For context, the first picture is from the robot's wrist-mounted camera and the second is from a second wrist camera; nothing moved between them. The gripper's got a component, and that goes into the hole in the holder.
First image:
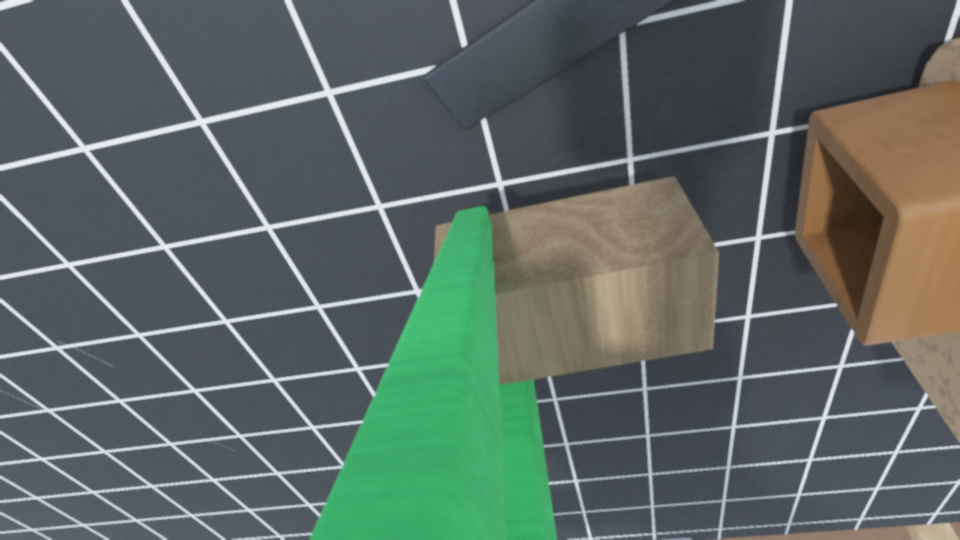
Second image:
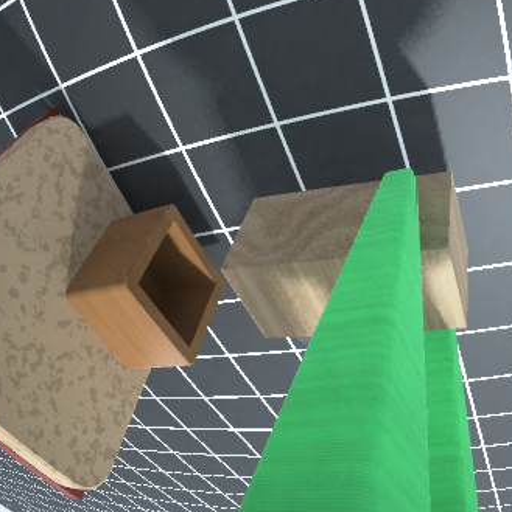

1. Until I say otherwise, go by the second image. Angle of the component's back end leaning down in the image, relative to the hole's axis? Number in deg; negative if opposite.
5
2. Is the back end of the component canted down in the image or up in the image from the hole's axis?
down
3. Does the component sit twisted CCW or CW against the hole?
It sits twisted 2° CCW.
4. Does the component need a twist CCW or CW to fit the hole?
It needs a 2° twist CW.
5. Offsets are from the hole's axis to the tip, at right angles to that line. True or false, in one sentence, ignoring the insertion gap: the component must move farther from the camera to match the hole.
True, it must move farther from the camera.
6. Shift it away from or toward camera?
Away
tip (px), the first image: [693, 261]
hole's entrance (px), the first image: [836, 227]
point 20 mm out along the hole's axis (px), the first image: [736, 246]
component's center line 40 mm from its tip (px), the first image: [516, 294]
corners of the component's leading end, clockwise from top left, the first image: [674, 176], [719, 252], [712, 349], [674, 267]
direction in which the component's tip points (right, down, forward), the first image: [0.97, -0.19, -0.12]
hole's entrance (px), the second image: [180, 283]
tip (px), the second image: [258, 268]
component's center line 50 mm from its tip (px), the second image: [436, 251]
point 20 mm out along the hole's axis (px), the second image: [234, 274]
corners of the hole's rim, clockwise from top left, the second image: [174, 220], [216, 283], [189, 347], [138, 283]
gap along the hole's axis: 29 mm
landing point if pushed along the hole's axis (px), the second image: [177, 282]
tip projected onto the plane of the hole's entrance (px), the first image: [837, 234]
